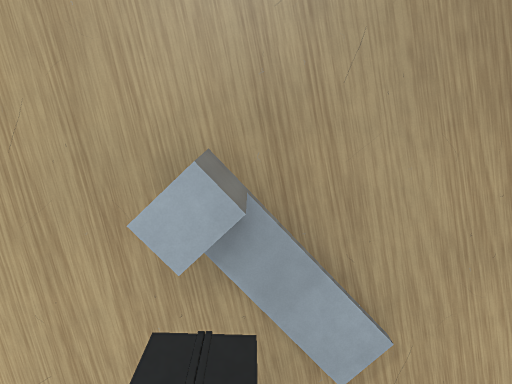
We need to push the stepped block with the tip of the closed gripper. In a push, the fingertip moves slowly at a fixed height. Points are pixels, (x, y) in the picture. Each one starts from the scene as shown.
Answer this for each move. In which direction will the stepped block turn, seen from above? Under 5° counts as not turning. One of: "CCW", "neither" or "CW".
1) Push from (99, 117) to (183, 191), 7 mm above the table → neither
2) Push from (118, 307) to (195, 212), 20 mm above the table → CW
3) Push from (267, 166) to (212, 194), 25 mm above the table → CCW
